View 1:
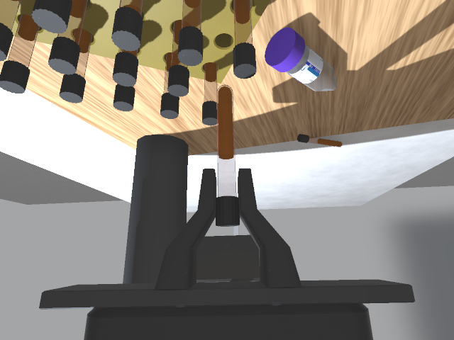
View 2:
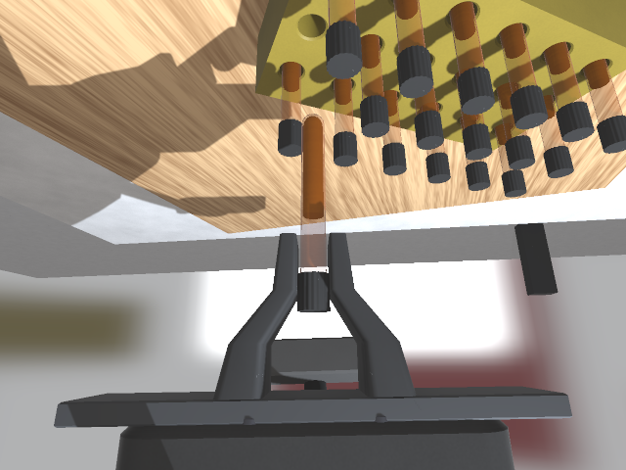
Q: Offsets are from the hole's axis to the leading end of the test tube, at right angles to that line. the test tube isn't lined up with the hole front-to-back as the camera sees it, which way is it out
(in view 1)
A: forward, toward the camera

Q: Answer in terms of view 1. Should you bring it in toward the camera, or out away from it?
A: Out away from it
